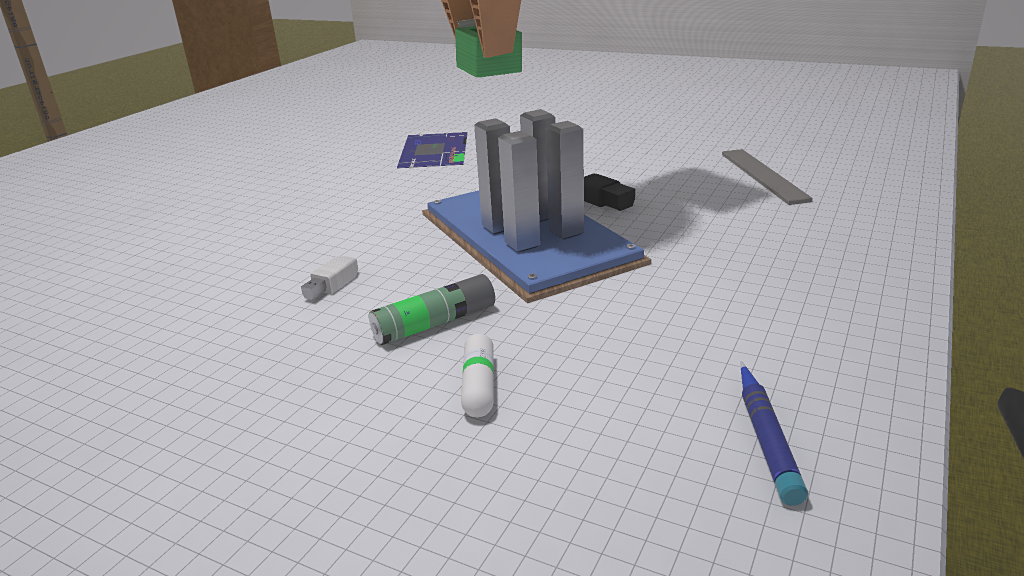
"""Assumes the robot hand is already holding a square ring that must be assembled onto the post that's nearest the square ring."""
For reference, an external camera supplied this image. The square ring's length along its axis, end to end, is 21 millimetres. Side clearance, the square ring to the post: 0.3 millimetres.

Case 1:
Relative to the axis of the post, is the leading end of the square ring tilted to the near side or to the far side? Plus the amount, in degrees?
Far side, 1 deg

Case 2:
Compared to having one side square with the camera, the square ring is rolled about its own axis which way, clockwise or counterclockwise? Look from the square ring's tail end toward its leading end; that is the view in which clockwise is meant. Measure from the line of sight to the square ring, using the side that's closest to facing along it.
Counterclockwise

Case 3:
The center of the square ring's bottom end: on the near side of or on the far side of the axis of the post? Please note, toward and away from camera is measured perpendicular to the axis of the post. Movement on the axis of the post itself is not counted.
Near side

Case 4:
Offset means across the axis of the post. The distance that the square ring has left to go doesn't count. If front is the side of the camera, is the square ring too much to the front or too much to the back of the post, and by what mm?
Too much to the front, 4 mm.

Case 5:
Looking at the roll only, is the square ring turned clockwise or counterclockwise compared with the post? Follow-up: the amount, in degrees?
Clockwise, 1 deg

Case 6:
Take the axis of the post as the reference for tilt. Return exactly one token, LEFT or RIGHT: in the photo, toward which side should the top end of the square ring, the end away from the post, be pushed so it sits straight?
LEFT

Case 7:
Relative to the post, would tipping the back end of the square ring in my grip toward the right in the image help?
No

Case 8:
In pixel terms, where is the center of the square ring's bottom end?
(488, 69)

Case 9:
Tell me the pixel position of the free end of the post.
(491, 122)

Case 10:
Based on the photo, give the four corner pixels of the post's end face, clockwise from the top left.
(478, 121), (495, 118), (505, 122), (487, 126)

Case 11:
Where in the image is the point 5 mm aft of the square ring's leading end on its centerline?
(488, 60)

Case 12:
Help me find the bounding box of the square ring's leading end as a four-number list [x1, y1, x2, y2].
[455, 61, 522, 78]

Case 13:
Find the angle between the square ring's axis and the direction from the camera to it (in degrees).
76 deg

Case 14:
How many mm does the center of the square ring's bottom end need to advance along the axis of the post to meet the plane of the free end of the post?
31 mm

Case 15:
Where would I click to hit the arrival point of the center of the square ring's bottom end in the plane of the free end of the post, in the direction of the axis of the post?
(492, 124)
